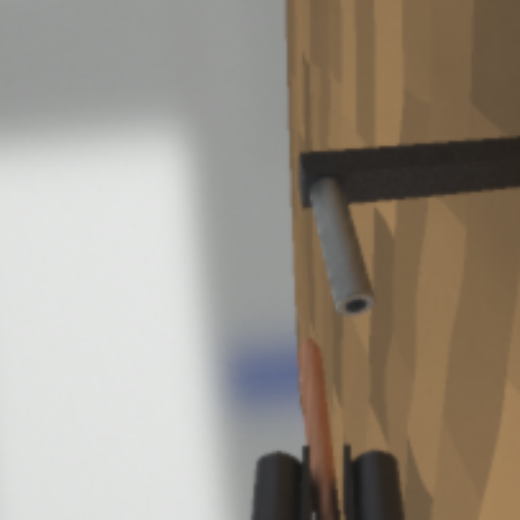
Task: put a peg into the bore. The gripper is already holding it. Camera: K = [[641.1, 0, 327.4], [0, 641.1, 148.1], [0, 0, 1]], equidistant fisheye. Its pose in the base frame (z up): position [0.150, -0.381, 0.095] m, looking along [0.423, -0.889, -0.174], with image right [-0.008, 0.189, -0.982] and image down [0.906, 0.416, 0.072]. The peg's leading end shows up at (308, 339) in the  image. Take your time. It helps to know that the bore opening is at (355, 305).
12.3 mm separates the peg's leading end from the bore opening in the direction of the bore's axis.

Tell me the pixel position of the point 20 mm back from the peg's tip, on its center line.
(319, 443)
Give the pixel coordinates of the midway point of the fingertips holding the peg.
(327, 471)
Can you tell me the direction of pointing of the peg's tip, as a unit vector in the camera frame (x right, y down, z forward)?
[-0.10, -0.70, 0.71]
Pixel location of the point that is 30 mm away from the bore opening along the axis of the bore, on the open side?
(390, 437)
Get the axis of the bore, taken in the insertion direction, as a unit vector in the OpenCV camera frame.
[-0.18, -0.65, 0.74]
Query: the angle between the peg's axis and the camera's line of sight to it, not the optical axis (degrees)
62
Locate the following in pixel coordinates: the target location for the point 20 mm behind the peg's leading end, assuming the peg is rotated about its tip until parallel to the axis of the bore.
(328, 439)
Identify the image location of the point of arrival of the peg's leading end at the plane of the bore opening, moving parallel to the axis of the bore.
(298, 285)
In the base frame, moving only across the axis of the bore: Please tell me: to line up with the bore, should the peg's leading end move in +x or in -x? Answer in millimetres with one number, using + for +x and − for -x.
8.6
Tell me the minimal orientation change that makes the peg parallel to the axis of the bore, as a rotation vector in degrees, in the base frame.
[-4, 1, 4]
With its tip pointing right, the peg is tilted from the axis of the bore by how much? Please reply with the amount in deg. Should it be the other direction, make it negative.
5
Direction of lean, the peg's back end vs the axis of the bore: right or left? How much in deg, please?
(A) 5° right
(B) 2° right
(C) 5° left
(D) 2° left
C
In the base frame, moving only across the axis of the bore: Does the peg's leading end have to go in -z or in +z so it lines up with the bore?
-z
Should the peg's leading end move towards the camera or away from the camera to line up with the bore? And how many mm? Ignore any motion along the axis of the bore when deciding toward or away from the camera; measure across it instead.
11.1 mm away
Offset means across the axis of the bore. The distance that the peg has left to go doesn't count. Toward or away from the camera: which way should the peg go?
Away from the camera
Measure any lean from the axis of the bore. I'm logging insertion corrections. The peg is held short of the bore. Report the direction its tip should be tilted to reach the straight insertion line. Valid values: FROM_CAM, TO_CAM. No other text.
FROM_CAM
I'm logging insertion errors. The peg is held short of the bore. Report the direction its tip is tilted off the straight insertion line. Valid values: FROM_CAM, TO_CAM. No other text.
TO_CAM
